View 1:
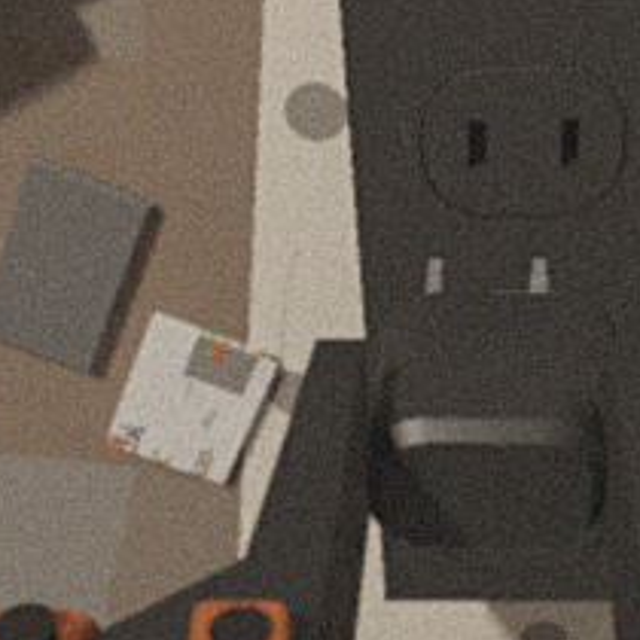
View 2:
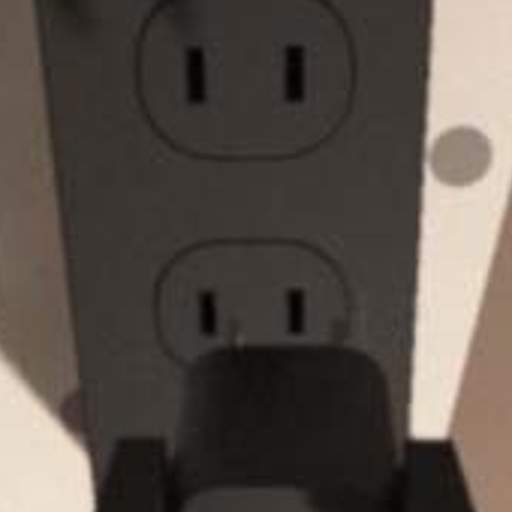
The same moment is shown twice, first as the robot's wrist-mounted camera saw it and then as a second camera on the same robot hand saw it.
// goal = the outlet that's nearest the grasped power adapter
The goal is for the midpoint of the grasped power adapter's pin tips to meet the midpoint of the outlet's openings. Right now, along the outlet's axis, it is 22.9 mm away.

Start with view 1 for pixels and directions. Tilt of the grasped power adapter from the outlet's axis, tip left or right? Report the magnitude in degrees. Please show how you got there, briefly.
Tip at [487, 279]
30 mm back along its center line: [486, 424]
If it were straight, that would be at [486, 424]
The difference has a component of 0.0 px right
At about 9.54 px/mm, that's 0.0 / 9.54 = 0.0 mm
Its tail end leans asin(0.0 / 30) = 0° that way
=> 0 degrees

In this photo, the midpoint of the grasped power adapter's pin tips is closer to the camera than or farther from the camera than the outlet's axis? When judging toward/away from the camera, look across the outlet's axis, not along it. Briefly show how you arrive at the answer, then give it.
View 1: tip at [487, 279], outlet at [523, 144]
View 2: tip at [285, 339], outlet at [251, 312]
Let g be the gap along the axis, d the offset away from view 1's camera, and s the offset to the right in view 1
s ≈ -5.1 mm
In view 1 it looks 16.3 mm out along the axis: 0.41 g + 0.91 d + 0.03 s = 16.3
In view 2 it looks 3.1 mm out along the axis: 0.45 g - 0.89 d + 0.08 s = 3.1
Solving: g = 23.0 mm, d = 7.7 mm
=> Farther

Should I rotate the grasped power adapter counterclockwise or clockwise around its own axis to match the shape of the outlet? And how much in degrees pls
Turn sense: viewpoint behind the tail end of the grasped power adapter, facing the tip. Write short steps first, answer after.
Across its tip, its midline runs from [430, 279] to [544, 280]
Matched to the outlet, that would run from [430, 280] to [544, 279]
So it's rolled about 1° clockwise
=> 1 degree counterclockwise
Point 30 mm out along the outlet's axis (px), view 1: [529, 252]
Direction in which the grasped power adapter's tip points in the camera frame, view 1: [0.02, -0.56, 0.83]
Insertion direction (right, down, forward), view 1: [0.02, -0.56, 0.83]
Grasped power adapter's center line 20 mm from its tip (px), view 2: [284, 424]
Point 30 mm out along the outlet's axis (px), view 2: [245, 423]
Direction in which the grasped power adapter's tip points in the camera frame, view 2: [0.02, -0.56, 0.83]
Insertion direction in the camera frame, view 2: [0.02, -0.56, 0.83]
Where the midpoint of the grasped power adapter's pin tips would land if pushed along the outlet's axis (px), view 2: [285, 262]
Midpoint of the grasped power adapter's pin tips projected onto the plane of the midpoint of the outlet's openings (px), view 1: [487, 197]
